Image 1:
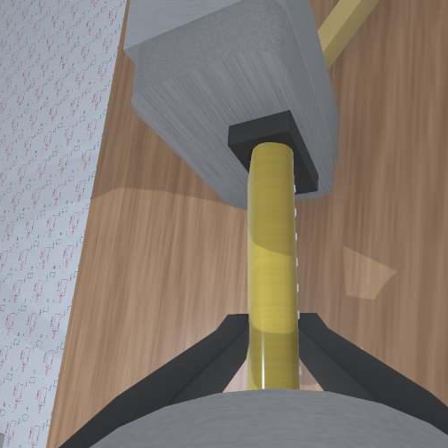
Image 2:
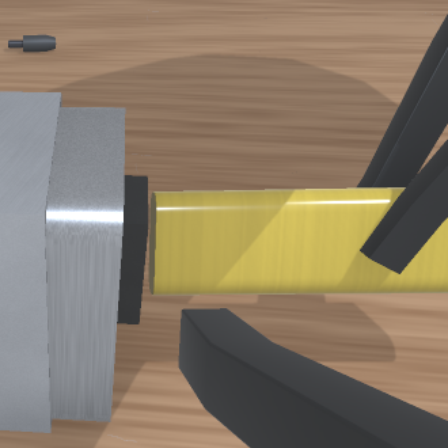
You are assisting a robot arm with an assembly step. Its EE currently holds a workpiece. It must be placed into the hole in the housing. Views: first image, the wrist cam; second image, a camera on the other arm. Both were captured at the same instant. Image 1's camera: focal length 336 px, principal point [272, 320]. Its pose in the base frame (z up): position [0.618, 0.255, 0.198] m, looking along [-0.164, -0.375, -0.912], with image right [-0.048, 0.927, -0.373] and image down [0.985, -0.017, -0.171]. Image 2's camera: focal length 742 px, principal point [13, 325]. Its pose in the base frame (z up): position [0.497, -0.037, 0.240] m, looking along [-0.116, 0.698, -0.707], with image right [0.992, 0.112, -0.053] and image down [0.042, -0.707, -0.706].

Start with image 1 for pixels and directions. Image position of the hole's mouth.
[277, 170]
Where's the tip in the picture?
[268, 169]
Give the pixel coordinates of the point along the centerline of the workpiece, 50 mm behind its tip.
[270, 264]
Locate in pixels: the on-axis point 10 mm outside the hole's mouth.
[276, 188]
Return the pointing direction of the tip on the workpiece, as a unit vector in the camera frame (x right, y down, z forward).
[-0.01, -0.98, 0.19]
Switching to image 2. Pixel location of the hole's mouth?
[143, 252]
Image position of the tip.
[152, 243]
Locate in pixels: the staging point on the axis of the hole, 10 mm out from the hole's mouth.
[169, 252]
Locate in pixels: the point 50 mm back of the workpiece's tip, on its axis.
[284, 242]
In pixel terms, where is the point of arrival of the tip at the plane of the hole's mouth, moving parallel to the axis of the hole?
[144, 243]
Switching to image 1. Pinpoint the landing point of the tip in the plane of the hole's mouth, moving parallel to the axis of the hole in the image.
[269, 164]
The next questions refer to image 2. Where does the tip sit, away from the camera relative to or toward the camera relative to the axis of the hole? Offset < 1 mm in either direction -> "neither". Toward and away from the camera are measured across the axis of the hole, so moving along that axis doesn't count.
toward
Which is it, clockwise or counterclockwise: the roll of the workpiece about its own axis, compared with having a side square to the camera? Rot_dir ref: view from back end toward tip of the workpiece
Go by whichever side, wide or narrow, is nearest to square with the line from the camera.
counterclockwise
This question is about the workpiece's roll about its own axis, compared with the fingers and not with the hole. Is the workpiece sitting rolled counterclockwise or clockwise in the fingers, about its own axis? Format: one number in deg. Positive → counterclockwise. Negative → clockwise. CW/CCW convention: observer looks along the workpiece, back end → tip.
-9
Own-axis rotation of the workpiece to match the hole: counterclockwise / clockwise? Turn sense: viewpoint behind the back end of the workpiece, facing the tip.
counterclockwise
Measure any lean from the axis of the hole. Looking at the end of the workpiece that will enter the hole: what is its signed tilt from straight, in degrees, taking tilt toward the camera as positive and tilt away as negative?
3°
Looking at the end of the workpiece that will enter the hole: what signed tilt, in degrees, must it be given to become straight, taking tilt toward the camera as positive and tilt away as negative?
-3°
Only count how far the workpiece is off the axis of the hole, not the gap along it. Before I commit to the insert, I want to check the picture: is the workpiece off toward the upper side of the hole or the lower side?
It's off toward the upper side in the picture.
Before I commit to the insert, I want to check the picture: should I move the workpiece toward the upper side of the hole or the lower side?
Move it toward the lower side in the picture.
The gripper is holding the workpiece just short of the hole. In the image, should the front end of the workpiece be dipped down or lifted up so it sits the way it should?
up
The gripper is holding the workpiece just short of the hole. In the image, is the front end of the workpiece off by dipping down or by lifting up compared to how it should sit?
down
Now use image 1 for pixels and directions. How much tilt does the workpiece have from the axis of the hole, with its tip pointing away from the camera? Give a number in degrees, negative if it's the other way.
+1
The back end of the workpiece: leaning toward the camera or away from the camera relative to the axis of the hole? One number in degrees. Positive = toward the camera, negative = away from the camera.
+1
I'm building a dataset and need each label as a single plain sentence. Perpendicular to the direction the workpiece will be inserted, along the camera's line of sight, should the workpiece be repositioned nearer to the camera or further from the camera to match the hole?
It should be repositioned further from the camera.
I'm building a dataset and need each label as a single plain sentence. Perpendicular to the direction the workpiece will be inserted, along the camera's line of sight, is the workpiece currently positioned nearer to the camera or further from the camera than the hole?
It is positioned nearer to the camera.
